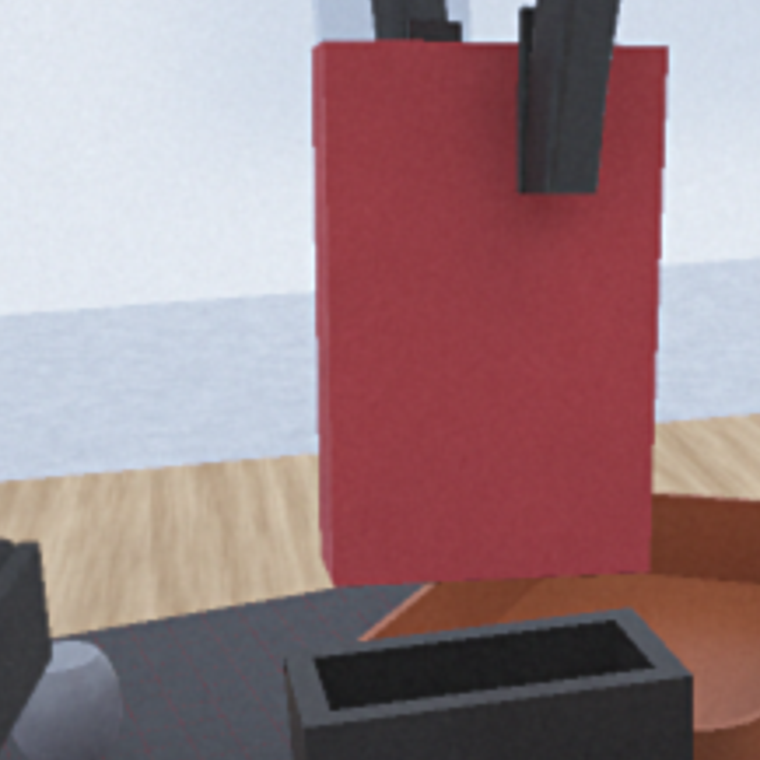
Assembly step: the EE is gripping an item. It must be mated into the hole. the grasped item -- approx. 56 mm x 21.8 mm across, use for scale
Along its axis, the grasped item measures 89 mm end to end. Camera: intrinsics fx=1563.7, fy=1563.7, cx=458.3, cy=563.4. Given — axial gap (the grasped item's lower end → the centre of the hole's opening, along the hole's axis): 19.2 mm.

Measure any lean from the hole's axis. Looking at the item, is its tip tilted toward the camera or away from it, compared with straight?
toward

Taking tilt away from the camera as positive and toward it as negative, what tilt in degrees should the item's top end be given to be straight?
-5°

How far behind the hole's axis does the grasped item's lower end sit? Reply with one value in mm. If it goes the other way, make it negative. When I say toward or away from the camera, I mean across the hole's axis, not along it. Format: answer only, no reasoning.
0

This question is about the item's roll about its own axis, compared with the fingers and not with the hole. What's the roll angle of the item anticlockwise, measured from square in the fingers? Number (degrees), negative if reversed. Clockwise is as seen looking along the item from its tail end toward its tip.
-26

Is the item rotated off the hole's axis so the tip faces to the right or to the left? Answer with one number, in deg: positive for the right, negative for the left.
-3

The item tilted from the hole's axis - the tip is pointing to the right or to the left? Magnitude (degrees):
3° left

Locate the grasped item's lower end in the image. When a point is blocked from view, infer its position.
[481, 564]

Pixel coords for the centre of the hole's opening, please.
[480, 662]

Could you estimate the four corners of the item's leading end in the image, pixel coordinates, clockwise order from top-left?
[320, 555], [614, 543], [649, 573], [332, 587]

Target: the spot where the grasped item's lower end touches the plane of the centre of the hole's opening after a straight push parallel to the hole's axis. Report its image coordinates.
[486, 662]

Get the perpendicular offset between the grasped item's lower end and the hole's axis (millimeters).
1
